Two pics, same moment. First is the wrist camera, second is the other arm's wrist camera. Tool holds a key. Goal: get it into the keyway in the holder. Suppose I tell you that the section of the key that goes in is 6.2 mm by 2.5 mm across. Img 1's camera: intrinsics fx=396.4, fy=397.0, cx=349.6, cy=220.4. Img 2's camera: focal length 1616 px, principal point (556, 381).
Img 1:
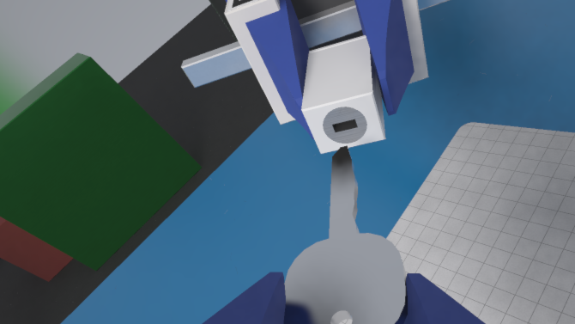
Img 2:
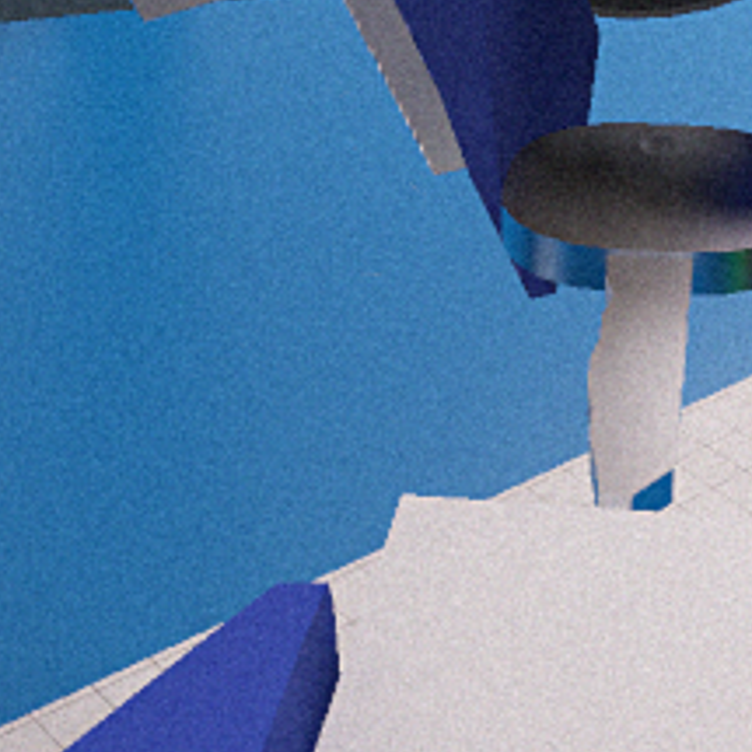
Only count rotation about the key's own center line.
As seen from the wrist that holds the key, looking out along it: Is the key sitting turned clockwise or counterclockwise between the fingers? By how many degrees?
Counterclockwise, 17 degrees
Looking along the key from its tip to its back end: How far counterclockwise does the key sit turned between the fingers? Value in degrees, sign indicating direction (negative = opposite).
-17
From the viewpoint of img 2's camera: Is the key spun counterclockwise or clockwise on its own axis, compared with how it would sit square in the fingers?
Clockwise
